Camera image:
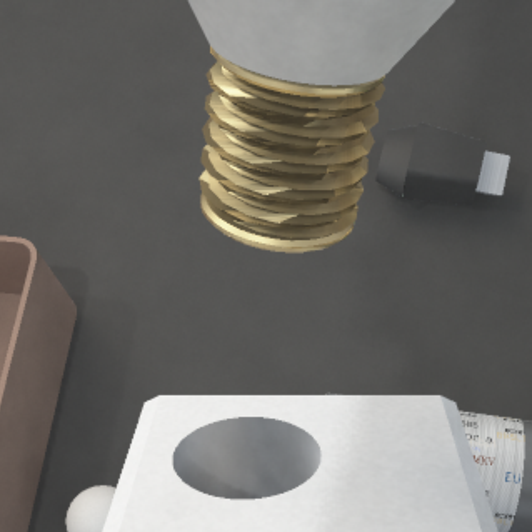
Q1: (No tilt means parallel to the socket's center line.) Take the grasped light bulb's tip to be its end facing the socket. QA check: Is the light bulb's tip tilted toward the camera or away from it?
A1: The tip is tilted 12.0° away from the camera.
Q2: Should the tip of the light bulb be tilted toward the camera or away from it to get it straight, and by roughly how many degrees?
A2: Toward the camera, 12.0°
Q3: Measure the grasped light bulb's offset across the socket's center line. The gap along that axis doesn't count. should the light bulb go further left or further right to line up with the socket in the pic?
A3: further left
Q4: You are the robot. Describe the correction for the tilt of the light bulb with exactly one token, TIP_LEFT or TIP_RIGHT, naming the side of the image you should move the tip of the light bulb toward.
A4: TIP_RIGHT
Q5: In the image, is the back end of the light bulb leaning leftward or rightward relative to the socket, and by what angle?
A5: Rightward, 7.5°
